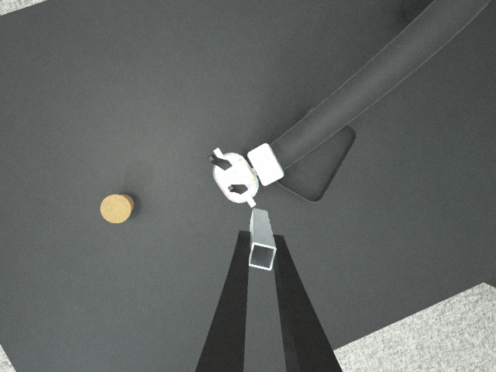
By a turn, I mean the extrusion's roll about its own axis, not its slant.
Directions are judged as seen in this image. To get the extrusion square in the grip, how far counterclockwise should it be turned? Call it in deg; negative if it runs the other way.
6
